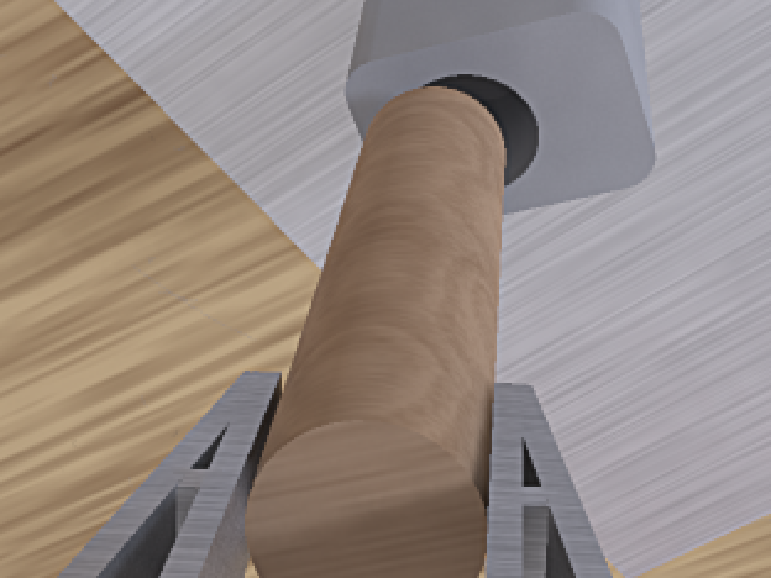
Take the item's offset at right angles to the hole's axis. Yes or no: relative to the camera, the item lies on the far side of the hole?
No
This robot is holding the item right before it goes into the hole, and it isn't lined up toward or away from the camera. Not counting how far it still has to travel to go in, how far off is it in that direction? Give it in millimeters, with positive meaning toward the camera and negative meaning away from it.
+2.6 mm
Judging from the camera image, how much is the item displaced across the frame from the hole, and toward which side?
5.7 mm toward the left
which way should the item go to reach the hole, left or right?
right
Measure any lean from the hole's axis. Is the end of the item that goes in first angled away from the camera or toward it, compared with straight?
away
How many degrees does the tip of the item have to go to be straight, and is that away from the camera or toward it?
15.2°, toward the camera
